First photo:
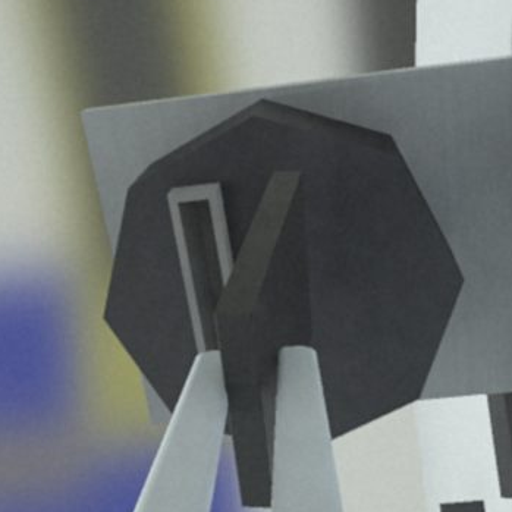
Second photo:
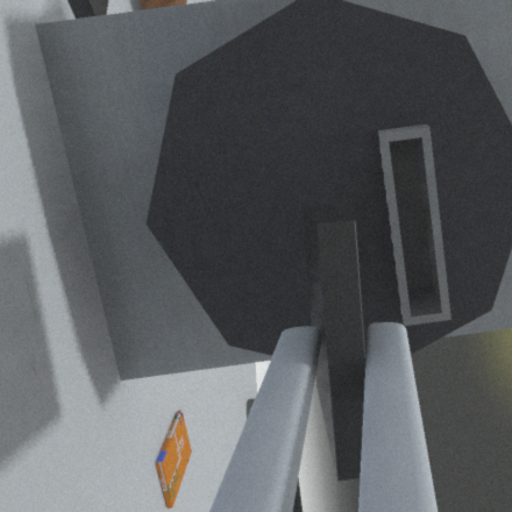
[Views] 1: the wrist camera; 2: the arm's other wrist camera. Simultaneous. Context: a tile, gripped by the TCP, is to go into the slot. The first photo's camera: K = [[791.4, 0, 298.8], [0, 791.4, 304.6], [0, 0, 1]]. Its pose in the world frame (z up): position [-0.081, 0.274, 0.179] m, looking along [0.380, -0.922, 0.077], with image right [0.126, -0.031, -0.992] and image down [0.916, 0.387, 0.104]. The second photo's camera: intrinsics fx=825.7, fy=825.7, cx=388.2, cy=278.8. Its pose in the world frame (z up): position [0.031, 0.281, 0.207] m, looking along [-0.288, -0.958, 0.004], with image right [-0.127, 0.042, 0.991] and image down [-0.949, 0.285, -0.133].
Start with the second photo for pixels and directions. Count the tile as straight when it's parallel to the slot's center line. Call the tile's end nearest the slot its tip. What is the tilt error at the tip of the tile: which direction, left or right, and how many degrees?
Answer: Left, 5.9°

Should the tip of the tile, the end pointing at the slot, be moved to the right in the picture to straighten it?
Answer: Yes

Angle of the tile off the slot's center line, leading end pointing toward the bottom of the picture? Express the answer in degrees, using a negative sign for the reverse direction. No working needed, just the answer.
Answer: 8.7

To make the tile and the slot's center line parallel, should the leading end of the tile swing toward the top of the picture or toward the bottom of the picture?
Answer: Up

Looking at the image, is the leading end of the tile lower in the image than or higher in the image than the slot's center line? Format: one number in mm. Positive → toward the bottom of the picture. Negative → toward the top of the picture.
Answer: 12.0

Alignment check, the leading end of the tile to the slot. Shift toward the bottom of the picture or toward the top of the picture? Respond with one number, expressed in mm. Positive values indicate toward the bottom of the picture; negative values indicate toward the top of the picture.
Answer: -12.0

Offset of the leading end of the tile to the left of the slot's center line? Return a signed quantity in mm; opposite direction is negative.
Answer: 21.8

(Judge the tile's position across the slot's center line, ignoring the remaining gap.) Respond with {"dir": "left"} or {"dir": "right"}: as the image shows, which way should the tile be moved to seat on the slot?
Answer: {"dir": "right"}

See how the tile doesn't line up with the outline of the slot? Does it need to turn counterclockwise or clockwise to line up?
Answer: counterclockwise

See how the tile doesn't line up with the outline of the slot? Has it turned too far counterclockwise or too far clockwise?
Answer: clockwise
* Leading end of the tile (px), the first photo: [294, 256]
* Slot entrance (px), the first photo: [208, 283]
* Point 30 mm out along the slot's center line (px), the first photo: [188, 334]
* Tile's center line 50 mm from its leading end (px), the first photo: [254, 392]
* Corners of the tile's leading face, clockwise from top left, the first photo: [273, 171], [301, 170], [312, 332], [287, 331]
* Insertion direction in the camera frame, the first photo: [0.03, -0.39, 0.92]
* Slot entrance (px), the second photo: [416, 230]
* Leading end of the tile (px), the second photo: [322, 296]
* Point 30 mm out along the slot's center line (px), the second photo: [427, 264]
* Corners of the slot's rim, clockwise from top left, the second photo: [388, 141], [422, 137], [442, 312], [411, 317]
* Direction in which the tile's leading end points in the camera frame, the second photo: [-0.14, -0.13, 0.98]
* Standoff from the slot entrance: 13.0 mm
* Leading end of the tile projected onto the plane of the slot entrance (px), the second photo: [324, 280]
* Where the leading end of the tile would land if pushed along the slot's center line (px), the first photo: [296, 238]
